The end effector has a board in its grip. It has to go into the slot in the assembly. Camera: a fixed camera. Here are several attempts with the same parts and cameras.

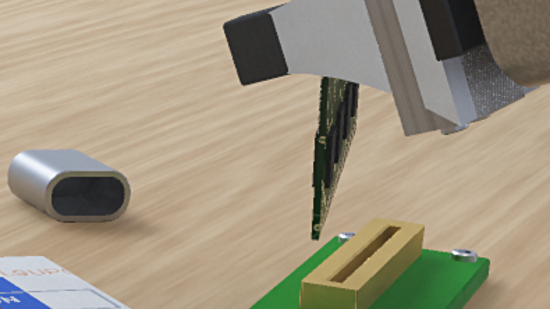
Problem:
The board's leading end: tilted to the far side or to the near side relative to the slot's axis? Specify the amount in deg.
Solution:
far side, 12°

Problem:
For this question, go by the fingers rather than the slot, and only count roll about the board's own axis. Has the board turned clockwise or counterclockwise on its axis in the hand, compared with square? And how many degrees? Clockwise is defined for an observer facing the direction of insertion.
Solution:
counterclockwise, 28°

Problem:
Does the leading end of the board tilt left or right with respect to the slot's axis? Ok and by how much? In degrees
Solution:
right, 3°

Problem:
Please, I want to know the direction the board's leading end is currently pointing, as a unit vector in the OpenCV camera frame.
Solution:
[0.01, 0.89, 0.47]

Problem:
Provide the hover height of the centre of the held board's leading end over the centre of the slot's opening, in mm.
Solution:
15.4 mm

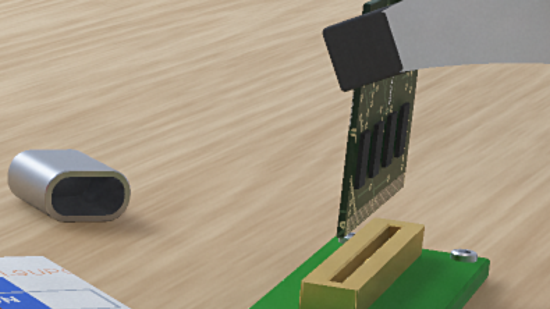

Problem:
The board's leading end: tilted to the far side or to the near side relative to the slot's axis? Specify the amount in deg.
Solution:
0°

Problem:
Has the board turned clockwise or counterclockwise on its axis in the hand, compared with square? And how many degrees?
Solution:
0°

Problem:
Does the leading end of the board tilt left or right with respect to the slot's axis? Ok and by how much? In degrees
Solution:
0°

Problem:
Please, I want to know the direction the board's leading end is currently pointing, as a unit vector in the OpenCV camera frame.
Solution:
[-0.07, 0.96, 0.29]

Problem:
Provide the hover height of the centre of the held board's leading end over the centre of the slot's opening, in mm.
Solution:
9.2 mm

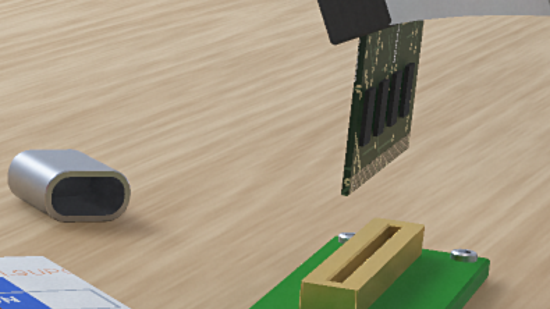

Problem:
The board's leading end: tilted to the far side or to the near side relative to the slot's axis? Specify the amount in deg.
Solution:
0°

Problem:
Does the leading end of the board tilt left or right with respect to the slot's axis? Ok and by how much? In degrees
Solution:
0°

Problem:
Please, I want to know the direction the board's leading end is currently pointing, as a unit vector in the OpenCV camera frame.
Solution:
[-0.07, 0.96, 0.29]

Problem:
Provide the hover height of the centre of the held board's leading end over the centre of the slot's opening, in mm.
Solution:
18.4 mm

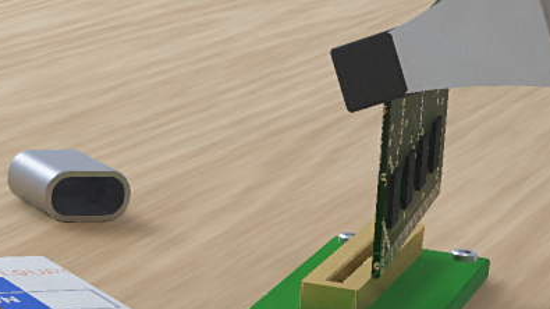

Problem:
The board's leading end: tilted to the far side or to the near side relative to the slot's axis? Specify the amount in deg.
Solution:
far side, 7°

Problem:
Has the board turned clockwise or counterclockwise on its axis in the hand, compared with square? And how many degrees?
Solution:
counterclockwise, 7°

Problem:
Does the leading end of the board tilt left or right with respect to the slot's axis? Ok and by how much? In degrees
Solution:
right, 3°

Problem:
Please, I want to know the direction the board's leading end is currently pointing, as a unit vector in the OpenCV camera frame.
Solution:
[0.00, 0.92, 0.38]

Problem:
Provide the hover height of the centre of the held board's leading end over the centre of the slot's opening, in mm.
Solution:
4.6 mm

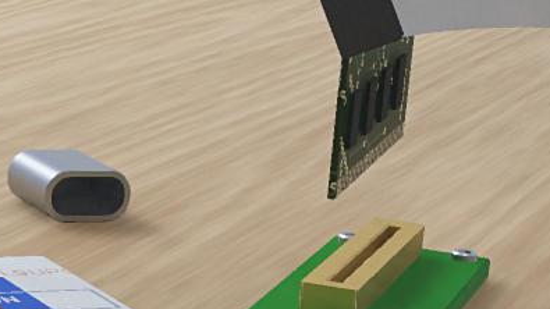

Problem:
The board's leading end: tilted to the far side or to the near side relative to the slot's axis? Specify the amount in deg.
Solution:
far side, 4°

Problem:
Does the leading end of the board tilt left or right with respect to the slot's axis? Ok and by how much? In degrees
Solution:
right, 1°

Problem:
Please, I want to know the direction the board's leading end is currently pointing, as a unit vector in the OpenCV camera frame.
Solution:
[-0.04, 0.94, 0.34]

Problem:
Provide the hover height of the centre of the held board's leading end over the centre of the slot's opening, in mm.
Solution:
18.9 mm

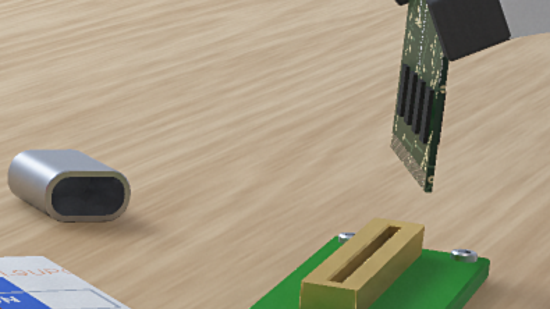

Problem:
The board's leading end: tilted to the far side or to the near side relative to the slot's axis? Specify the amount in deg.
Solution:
near side, 2°

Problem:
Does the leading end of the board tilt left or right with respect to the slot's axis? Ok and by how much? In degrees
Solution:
0°

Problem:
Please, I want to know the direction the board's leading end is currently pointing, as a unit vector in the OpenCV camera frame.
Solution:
[-0.08, 0.96, 0.25]

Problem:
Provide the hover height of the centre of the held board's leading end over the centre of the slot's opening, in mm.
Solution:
15.1 mm

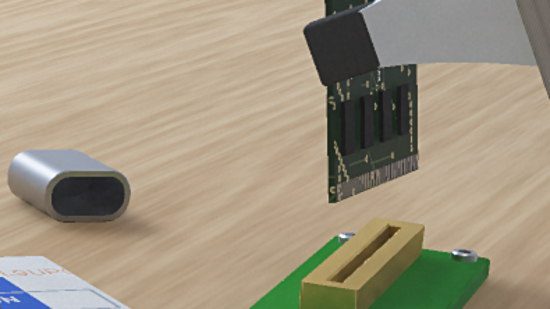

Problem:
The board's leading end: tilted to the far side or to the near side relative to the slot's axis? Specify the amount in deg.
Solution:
near side, 4°

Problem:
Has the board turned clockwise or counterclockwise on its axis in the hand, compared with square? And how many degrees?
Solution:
clockwise, 5°

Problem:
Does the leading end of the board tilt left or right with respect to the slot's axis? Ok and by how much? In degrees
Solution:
right, 8°

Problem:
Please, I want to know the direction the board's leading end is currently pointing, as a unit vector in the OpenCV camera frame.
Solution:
[0.05, 0.98, 0.19]

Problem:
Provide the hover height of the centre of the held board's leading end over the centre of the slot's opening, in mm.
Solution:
10.3 mm

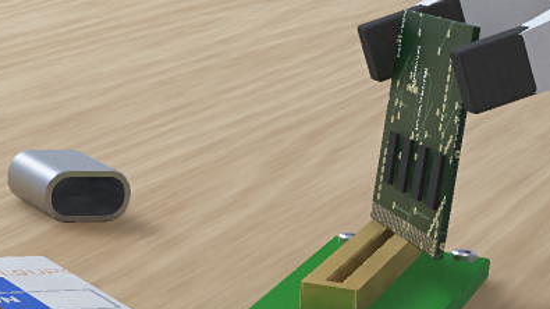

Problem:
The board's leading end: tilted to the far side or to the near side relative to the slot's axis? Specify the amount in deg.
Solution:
near side, 5°

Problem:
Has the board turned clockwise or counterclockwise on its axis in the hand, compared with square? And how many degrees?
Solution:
clockwise, 3°

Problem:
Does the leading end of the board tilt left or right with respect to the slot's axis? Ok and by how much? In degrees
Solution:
left, 2°

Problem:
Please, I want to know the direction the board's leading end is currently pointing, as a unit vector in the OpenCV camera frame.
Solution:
[-0.12, 0.97, 0.20]

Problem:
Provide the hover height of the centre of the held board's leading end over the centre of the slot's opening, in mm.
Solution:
2.8 mm
